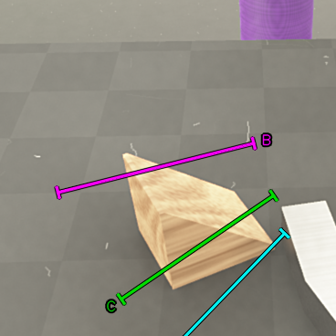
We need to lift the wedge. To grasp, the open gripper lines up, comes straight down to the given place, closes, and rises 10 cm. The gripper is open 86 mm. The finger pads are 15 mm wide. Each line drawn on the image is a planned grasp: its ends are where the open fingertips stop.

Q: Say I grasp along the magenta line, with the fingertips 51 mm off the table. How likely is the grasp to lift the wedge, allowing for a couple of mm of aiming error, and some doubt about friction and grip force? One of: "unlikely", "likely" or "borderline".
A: unlikely
